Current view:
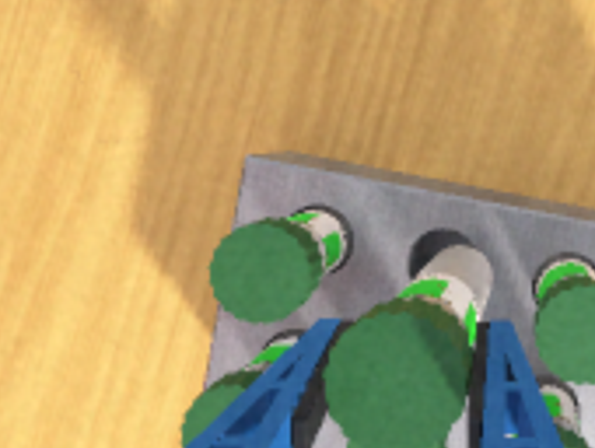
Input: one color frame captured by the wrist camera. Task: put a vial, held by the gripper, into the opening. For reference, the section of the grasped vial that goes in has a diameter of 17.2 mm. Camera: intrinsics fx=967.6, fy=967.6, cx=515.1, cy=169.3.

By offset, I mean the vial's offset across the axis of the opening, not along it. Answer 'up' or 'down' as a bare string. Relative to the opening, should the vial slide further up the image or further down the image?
up
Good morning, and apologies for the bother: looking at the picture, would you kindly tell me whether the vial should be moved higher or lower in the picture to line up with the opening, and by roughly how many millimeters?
Higher, by 2 mm
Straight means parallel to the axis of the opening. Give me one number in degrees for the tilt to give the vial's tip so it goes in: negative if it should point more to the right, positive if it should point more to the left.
+2°
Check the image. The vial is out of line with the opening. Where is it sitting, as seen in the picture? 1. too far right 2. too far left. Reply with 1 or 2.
1
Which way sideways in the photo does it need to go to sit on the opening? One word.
left
